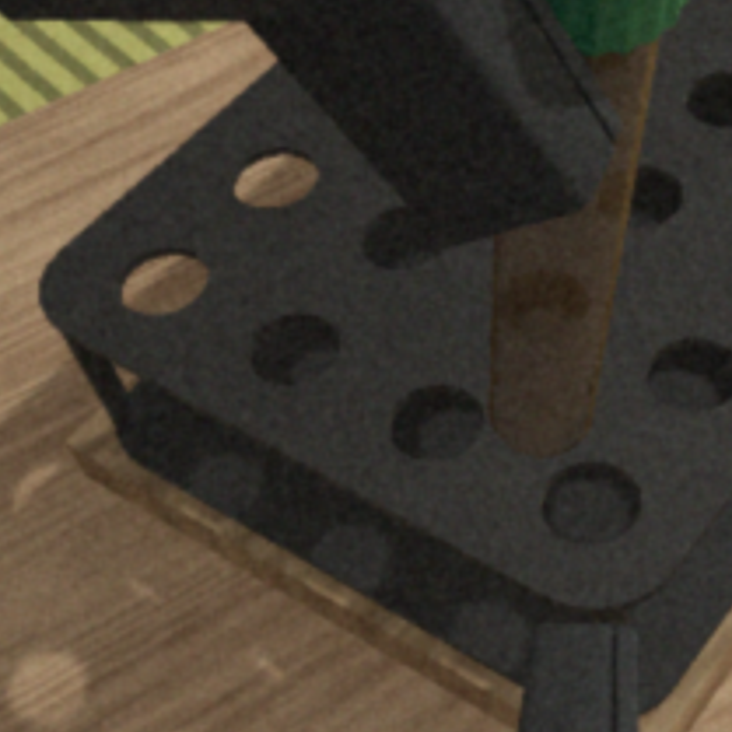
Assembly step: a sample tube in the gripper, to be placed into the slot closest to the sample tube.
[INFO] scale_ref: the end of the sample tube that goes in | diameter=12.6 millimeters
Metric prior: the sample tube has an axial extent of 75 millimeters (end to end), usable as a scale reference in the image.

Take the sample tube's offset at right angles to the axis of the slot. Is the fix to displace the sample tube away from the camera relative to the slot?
Yes
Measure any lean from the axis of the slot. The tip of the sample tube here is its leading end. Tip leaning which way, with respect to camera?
Away from the camera.
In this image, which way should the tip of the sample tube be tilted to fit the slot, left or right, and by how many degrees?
Right, 7 degrees
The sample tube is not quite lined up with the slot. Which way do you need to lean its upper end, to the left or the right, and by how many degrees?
To the left, 7°
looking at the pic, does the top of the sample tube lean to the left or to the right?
right
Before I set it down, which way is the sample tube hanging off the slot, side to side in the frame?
Left
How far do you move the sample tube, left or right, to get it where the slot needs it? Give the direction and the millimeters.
5.2 mm right
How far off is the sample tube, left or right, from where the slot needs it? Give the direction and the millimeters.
5.2 mm left
